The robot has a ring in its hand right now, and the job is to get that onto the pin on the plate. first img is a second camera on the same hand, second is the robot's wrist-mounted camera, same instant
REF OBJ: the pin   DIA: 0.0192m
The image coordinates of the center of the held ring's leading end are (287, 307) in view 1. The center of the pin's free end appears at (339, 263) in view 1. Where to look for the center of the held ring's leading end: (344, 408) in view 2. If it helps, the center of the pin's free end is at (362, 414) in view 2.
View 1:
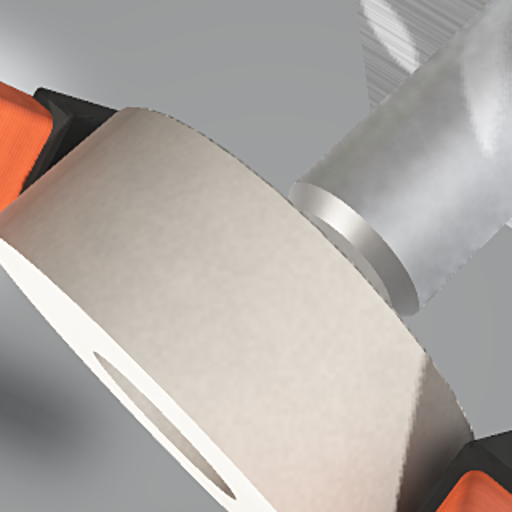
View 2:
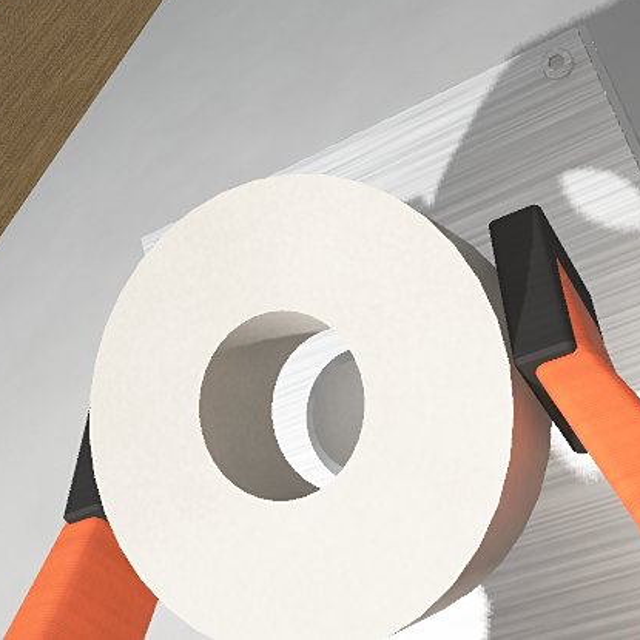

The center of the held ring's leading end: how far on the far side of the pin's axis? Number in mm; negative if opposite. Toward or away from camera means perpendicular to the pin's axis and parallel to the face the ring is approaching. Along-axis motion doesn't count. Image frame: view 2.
-0.5
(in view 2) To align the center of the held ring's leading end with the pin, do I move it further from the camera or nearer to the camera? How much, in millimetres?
Further, 0.5 mm
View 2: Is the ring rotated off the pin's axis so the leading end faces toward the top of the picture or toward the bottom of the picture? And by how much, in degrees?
0°
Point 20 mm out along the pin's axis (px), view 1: (205, 392)
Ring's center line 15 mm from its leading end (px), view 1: (186, 405)
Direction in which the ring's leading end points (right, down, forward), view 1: [0.70, -0.68, 0.21]
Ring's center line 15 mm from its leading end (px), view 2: (290, 404)
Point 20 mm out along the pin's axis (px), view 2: (295, 410)
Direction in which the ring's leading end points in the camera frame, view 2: [0.45, 0.20, 0.87]
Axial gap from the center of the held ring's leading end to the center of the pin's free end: 7.3 mm
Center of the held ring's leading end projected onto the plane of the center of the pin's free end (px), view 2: (366, 410)
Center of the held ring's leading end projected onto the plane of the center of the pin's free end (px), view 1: (335, 262)
